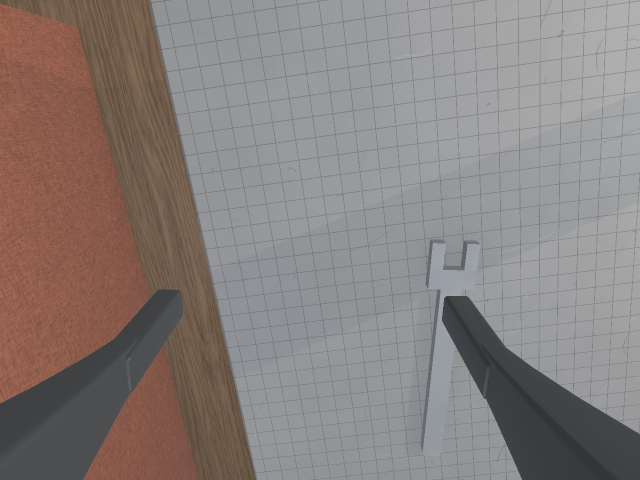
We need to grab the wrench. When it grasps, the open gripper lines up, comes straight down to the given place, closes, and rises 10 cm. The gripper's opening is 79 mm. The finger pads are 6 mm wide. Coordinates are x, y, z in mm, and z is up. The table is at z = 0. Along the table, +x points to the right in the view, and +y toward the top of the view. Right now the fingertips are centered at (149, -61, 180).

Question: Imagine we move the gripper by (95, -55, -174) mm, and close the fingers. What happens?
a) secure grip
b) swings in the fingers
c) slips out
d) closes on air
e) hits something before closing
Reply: a

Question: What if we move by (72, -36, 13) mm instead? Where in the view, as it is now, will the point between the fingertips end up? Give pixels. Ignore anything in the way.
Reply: (554, 435)
